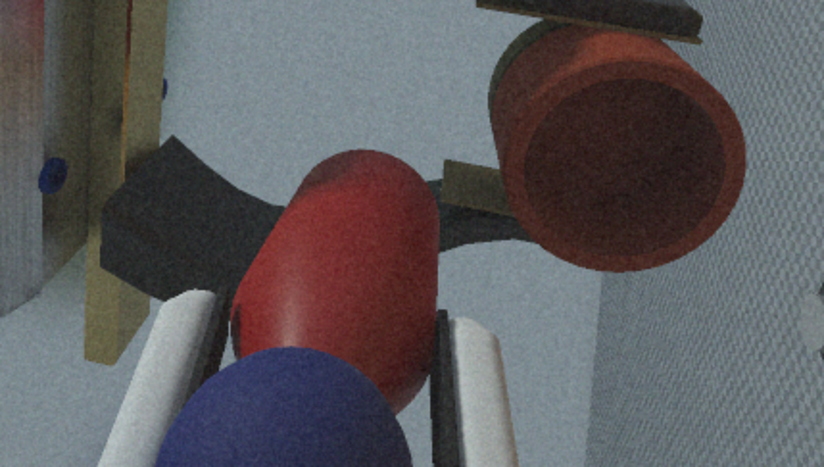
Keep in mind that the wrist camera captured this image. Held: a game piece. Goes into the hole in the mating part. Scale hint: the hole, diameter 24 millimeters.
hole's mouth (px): (623, 170)
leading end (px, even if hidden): (365, 220)
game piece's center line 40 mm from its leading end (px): (294, 457)
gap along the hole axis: 2 mm
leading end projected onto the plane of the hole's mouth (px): (366, 213)
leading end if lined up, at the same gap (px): (626, 177)
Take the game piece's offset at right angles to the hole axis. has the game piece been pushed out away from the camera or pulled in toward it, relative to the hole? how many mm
pushed out away from the camera, 1 mm
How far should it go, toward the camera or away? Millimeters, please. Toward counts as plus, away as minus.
+1 mm
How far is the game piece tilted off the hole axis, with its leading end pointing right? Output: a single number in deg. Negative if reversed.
0
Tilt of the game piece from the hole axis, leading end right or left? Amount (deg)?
0°
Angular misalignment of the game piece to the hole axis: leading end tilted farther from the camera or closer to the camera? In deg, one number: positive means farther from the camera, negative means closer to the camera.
9
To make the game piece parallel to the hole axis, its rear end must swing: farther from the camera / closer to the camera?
farther
